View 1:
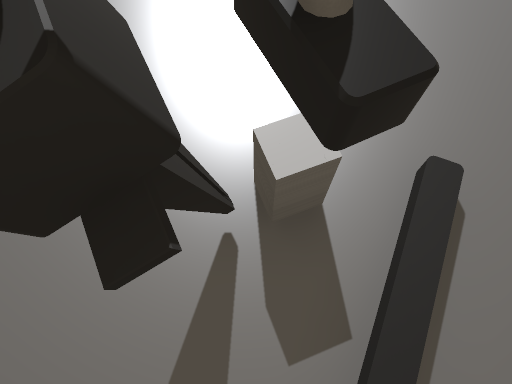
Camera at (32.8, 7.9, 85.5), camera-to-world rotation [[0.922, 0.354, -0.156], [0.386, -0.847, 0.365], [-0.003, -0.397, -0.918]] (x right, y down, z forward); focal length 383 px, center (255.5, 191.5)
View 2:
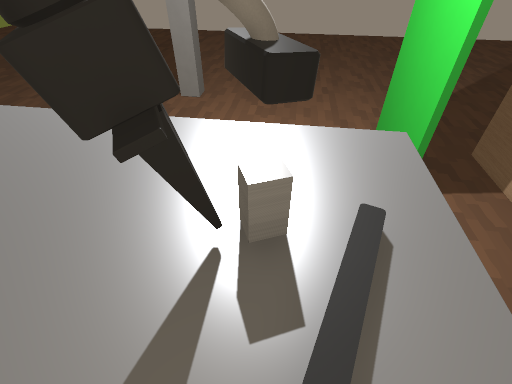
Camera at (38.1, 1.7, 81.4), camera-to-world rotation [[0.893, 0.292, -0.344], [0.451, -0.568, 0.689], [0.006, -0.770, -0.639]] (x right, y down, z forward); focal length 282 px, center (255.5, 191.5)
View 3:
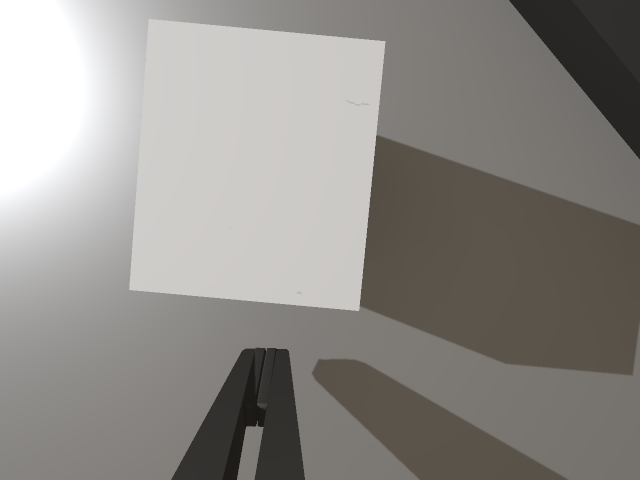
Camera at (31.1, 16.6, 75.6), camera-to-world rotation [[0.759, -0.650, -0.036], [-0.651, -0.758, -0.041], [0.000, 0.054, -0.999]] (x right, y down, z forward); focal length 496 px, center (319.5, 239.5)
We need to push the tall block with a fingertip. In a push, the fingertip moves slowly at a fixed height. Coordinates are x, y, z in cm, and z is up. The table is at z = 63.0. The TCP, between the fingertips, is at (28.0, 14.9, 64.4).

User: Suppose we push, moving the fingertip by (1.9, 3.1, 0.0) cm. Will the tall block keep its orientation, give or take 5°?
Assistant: No

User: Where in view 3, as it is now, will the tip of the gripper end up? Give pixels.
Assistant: (240, 201)
